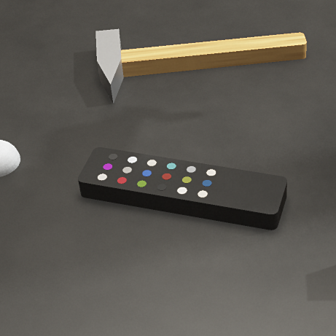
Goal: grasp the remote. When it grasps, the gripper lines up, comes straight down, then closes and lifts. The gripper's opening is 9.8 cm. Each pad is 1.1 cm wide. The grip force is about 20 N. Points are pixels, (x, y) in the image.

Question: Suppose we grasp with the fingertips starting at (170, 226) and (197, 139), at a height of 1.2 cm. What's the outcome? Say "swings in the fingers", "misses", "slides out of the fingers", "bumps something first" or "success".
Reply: success
